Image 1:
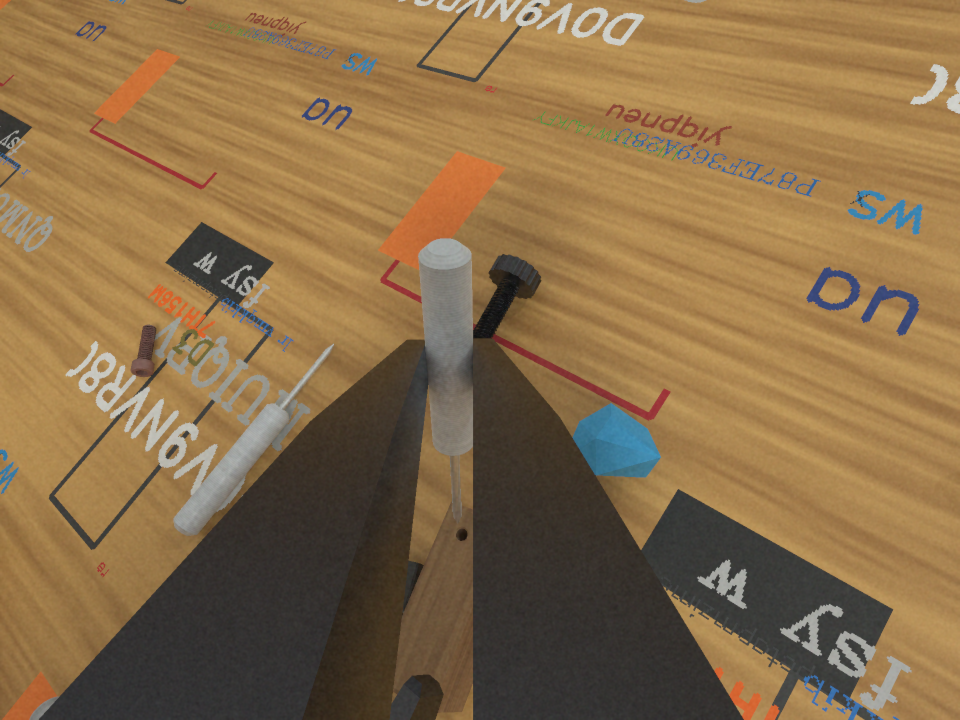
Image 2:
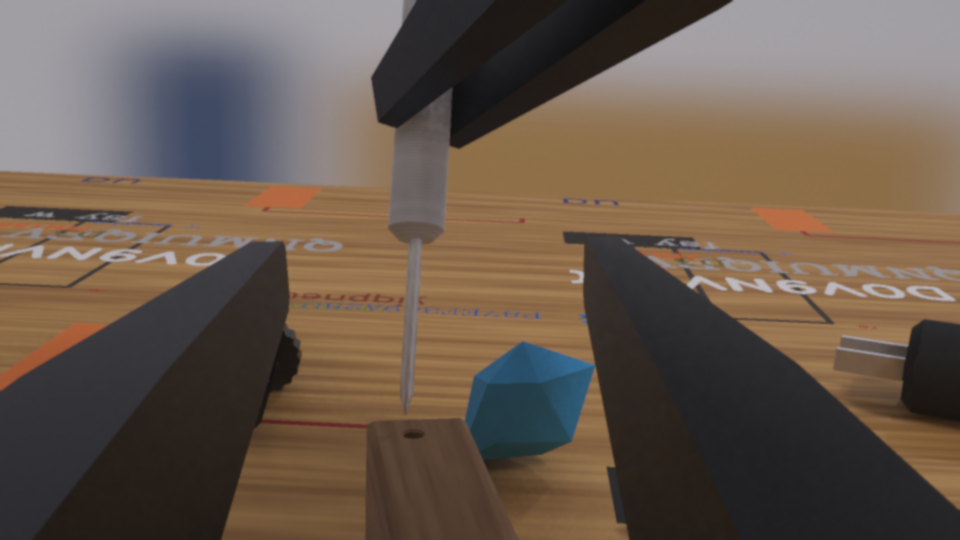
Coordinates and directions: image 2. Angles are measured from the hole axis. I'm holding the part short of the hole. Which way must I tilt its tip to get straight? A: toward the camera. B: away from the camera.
B
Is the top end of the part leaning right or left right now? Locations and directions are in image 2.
Right
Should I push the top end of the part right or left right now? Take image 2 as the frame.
Left
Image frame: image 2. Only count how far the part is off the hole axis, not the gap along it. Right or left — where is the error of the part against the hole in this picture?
Left
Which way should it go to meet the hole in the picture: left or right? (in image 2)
Right
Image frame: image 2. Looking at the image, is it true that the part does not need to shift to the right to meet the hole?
No
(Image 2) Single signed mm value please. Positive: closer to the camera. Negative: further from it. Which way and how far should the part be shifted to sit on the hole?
2.2
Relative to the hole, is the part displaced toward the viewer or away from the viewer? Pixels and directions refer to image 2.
Away from the viewer
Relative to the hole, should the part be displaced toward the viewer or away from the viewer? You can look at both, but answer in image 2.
Toward the viewer
